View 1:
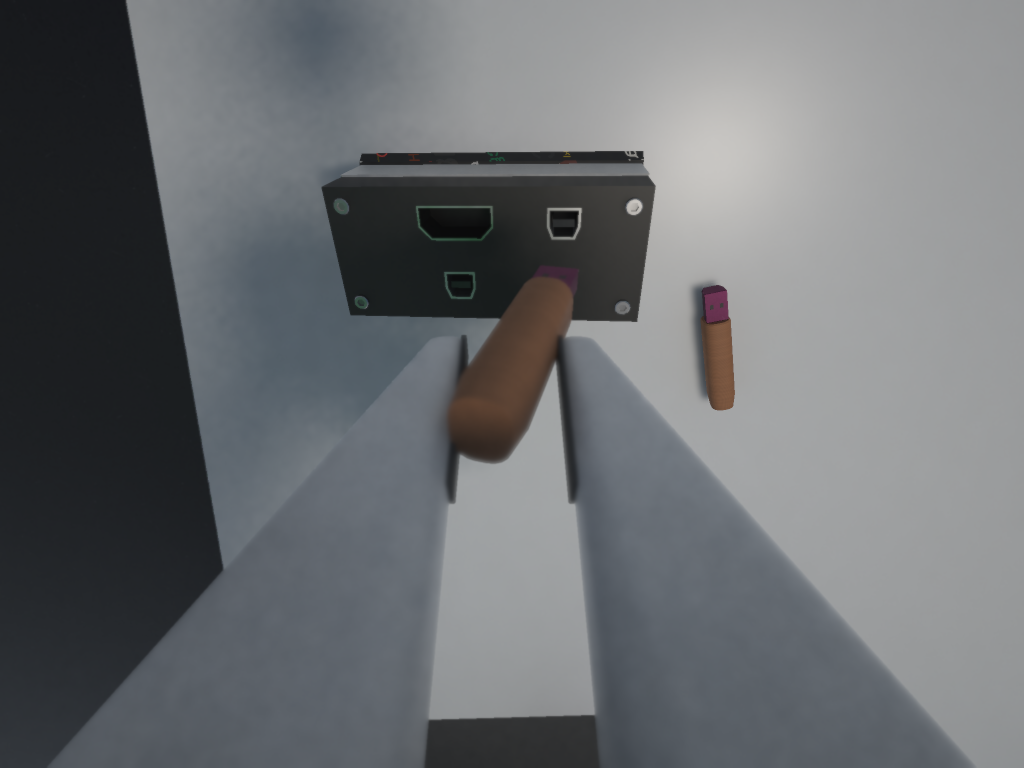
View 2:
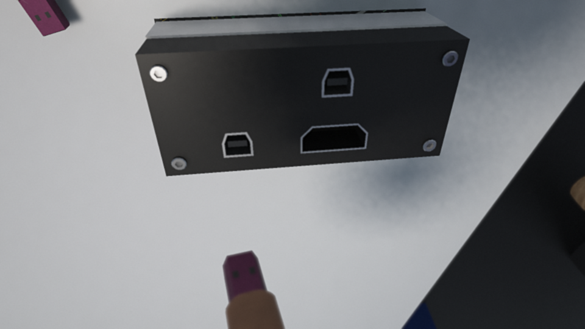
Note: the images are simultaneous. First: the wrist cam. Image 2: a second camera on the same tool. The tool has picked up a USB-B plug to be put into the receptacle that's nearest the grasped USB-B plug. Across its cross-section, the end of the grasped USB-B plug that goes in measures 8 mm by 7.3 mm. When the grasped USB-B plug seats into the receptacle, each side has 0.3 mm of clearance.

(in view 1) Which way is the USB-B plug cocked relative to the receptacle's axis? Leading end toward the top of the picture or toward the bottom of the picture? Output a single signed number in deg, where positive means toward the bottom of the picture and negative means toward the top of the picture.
0
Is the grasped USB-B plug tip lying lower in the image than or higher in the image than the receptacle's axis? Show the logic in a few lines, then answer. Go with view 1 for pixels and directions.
Leading end at (558, 283), receptacle at (563, 223)
Gap along the axis ≈ 49.9 mm
Pushed straight in, it lands at (560, 220)
Its miss has a component of 3.2 px toward the top of the picture
Scale that way ≈ 3.41 px/mm
Offset = 3.2 / 3.41 = 0.9 mm
So: higher
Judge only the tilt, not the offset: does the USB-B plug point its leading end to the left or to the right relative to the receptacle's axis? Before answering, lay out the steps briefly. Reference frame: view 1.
Leading end at (558, 283)
50 mm back along its center line: (484, 423)
If it were straight, that would be at (553, 432)
The difference has a component of 69.5 px to the left
At about 7.86 px/mm, that's 69.5 / 7.86 = 8.8 mm
Its rear end leans asin(8.8 / 50) = 10° that way, so its leading end points to the right
So: right
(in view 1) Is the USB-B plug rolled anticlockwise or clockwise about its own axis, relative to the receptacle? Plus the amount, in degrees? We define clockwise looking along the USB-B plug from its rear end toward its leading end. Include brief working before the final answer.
Across its leading end, its midline runs from (540, 281) to (577, 285)
Matched to the receptacle, that would run from (540, 281) to (577, 284)
So it's rolled about 1° clockwise
So: clockwise, 1°
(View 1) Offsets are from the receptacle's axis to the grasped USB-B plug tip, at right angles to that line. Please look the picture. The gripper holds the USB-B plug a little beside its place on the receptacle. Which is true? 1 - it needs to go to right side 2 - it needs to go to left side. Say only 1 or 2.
1
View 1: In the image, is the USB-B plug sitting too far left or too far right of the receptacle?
Left
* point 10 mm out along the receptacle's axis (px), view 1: (563, 233)
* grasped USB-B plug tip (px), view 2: (240, 263)
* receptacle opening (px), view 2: (237, 144)
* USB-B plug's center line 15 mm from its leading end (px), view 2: (254, 322)
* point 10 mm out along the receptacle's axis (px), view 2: (237, 161)
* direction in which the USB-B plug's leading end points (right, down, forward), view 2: [-0.29, -0.55, 0.78]
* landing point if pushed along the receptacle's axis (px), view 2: (240, 147)
